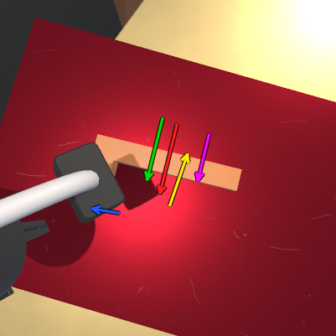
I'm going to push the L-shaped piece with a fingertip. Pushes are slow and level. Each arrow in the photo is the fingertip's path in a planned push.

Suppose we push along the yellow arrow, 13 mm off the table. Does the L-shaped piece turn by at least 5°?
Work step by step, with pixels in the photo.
The push goes from (169, 205) to (187, 154).
In the photo, it goes mostly up.
The center of mass is at (149, 168).
The push's line passes right of the center of mass.
Pushing up, right of the center of mass, turns it counterclockwise.
Answer: Yes.
